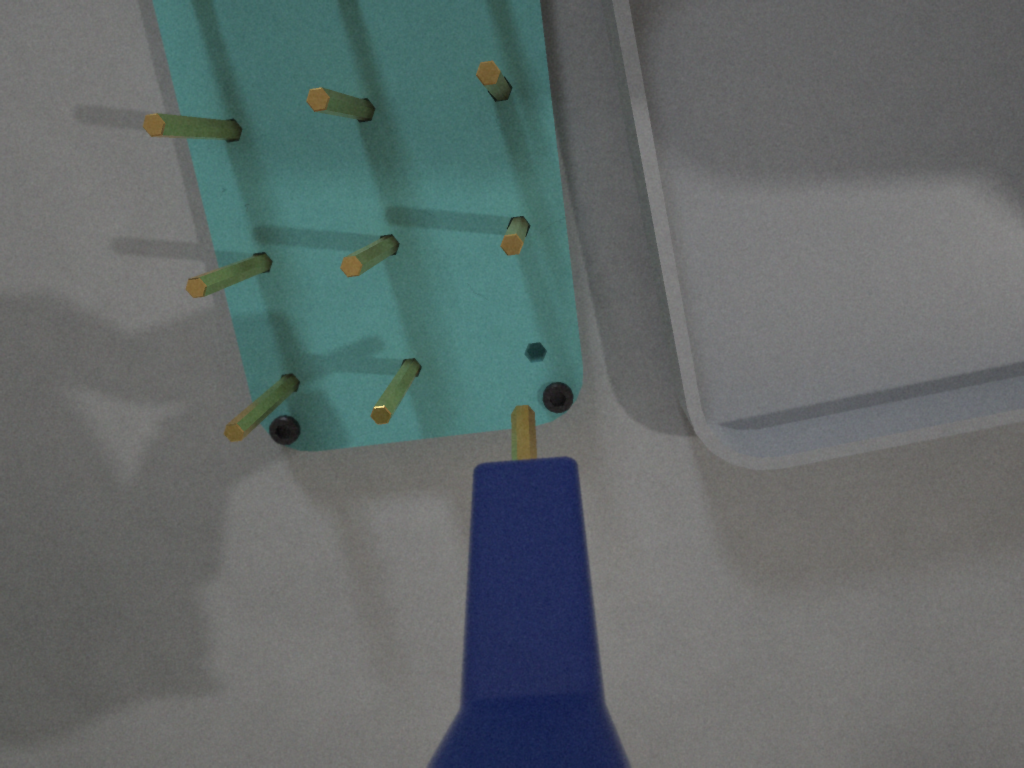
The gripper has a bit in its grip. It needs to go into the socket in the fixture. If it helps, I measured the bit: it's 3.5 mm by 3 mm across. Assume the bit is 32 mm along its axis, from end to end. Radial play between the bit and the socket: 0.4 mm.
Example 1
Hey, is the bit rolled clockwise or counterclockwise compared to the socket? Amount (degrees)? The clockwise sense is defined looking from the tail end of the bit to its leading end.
3° clockwise
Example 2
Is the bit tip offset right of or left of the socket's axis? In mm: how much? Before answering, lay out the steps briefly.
Leading end at (522, 412), socket at (535, 352)
Gap along the axis ≈ 35.0 mm
Pushed straight in, it lands at (528, 352)
Its miss has a component of 7.1 px left
Scale that way ≈ 5.22 px/mm
Offset = 7.1 / 5.22 = 1.4 mm
Answer: 1.4 mm left
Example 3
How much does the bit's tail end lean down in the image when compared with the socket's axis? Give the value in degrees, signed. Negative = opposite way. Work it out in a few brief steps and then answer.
Leading end at (522, 412)
10 mm back along its center line: (524, 459)
If it were straight, that would be at (520, 436)
The difference has a component of 25.0 px down in the image
At about 6.84 px/mm, that's 25.0 / 6.84 = 3.7 mm
Its tail end leans asin(3.7 / 10) = 22° that way, so its leading end points up in the image
Answer: +22
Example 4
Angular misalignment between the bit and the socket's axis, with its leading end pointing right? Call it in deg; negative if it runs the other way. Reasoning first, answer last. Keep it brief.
Leading end at (522, 412)
10 mm back along its center line: (524, 459)
If it were straight, that would be at (520, 436)
The difference has a component of 3.8 px right
At about 7.33 px/mm, that's 3.8 / 7.33 = 0.5 mm
Its tail end leans asin(0.5 / 10) = 3° that way, so its leading end points left
Answer: -3
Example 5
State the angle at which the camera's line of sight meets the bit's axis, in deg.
40
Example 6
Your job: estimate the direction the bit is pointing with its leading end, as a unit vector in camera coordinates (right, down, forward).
[-0.01, -0.62, 0.79]
